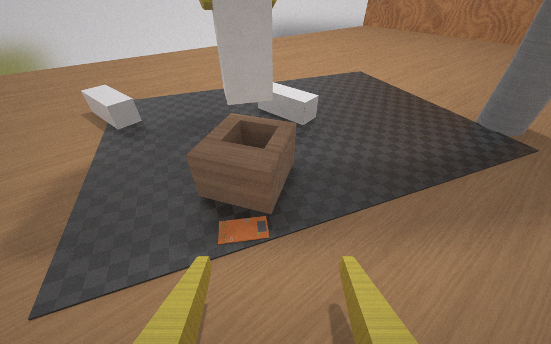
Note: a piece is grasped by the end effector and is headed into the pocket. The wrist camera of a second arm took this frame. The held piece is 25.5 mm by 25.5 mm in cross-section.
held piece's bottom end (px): [246, 94]
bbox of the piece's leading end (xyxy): [223, 85, 272, 105]
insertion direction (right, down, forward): [0.00, 0.77, 0.64]
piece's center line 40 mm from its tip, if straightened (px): [240, 13]
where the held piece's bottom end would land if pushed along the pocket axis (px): [250, 136]
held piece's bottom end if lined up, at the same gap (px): [247, 92]
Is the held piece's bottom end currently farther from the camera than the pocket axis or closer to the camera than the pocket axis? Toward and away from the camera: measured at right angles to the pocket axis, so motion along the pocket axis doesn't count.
closer
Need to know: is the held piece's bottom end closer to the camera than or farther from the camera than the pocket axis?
closer
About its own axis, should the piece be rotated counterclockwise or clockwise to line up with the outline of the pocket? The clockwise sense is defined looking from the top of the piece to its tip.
clockwise
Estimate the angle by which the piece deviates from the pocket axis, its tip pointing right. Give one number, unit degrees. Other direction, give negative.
0
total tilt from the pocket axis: 0 degrees
